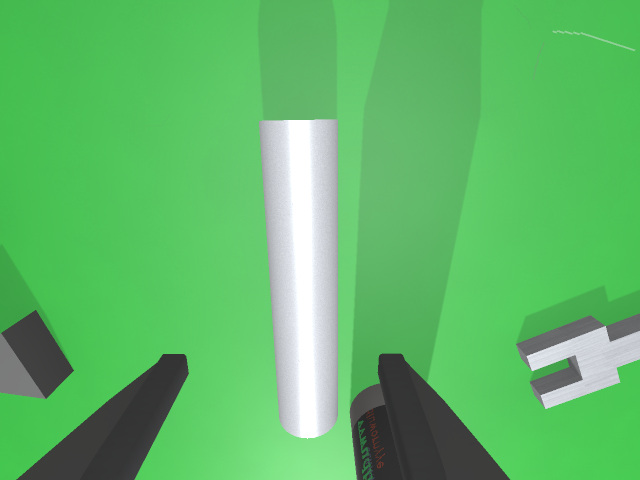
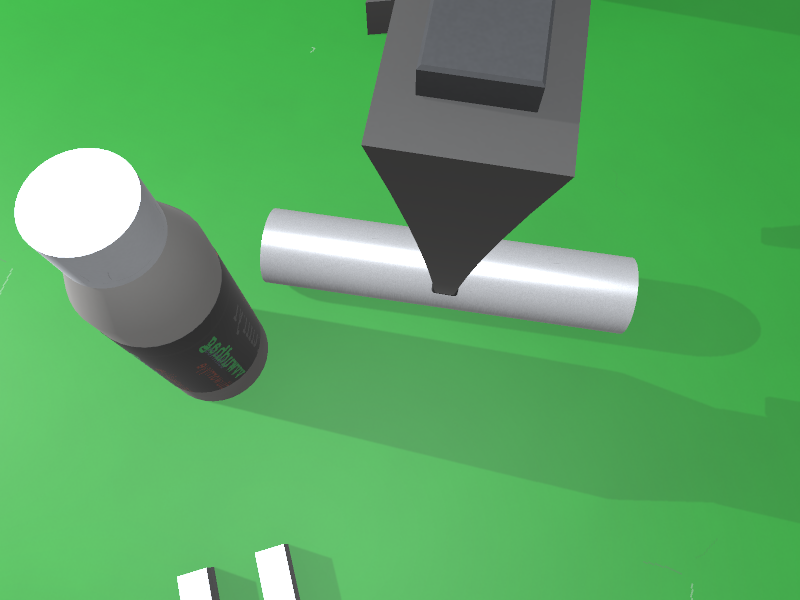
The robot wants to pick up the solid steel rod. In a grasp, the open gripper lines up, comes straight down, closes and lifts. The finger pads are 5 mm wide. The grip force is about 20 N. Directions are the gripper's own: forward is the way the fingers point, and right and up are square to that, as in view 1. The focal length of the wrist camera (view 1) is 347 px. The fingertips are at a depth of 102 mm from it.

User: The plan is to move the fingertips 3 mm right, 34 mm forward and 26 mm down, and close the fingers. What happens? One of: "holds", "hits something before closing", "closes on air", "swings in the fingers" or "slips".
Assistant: closes on air

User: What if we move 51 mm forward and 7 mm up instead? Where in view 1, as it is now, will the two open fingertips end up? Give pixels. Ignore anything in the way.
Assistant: (228, 271) and (359, 271)

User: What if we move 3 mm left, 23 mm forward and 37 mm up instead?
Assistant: (191, 220) and (365, 221)

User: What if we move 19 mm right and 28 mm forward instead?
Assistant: (266, 314) and (417, 314)

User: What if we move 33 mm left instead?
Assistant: (75, 364) and (265, 363)
